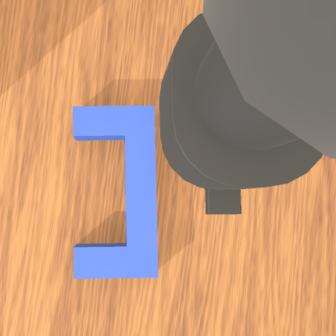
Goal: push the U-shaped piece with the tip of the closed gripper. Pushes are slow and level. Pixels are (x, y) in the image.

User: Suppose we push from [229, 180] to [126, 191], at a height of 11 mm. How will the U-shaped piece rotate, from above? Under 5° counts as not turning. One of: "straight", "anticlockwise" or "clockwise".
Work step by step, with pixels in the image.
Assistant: In the image, it goes mostly left.
The center of mass is at [125, 190].
The push's line passes through the center of mass.
Pushing left, through the center of mass, slides it with almost no turn.
Answer: straight
